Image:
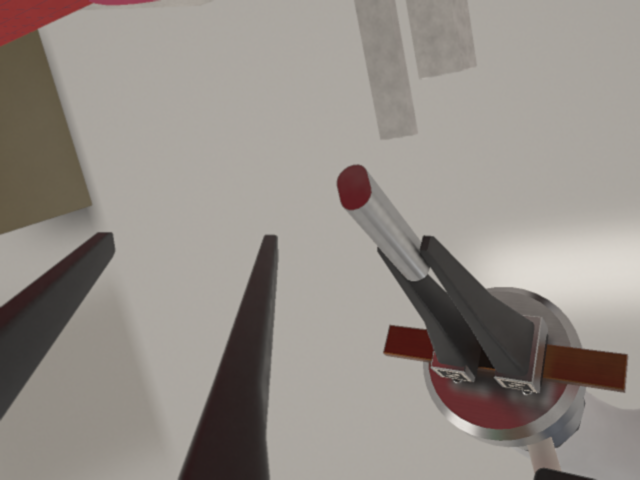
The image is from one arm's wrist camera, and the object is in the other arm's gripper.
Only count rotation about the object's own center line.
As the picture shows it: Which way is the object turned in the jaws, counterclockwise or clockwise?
counterclockwise
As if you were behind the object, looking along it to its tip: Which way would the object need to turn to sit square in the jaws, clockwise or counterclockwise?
counterclockwise
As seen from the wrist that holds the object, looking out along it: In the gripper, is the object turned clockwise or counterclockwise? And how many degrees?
clockwise, 27.6°
